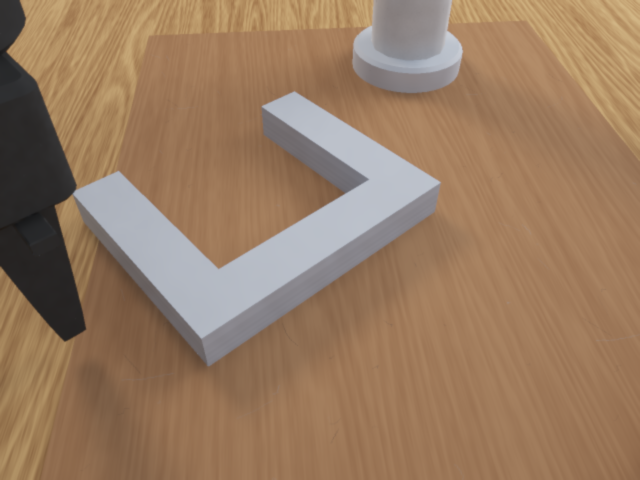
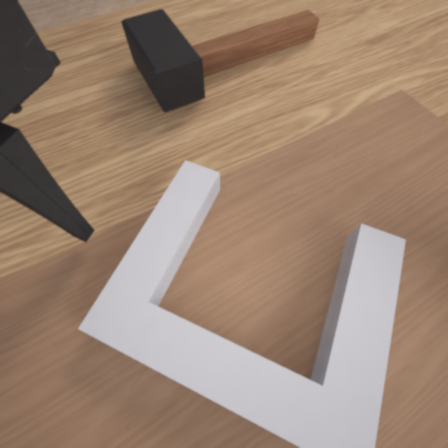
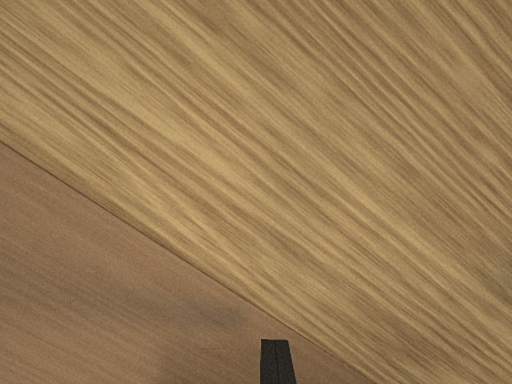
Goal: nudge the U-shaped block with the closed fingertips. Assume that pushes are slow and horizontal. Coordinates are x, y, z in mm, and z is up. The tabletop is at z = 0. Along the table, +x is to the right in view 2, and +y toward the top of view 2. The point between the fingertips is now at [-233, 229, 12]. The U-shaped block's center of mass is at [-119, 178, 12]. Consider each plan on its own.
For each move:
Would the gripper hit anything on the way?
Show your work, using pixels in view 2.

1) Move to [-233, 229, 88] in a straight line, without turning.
Path of the gripper's tip: [85, 234] to [8, 170]
Height above the table: 12 mm to 88 mm
Nothing is in the way.
Answer: No

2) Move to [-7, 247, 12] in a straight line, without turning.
Path of the gripper's tip: [85, 234] to [386, 211]
Height above the table: 12 mm to 12 mm
After 40 mm, a finger hits the U-shaped block at [139, 233].
Answer: Yes

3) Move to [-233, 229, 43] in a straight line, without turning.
Path of the gripper's tip: [85, 234] to [61, 214]
Height above the table: 12 mm to 43 mm
Nothing is in the way.
Answer: No
